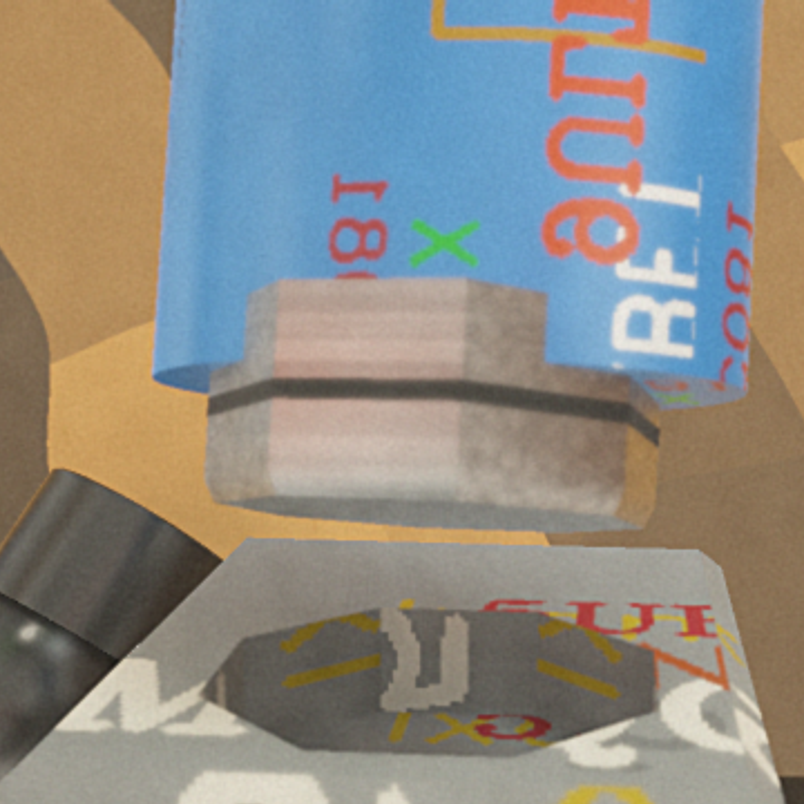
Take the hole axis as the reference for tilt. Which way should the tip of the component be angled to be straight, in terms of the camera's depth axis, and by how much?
Away from the camera, 17°
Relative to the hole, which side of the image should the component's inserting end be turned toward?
Right
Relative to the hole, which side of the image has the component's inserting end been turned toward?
Left
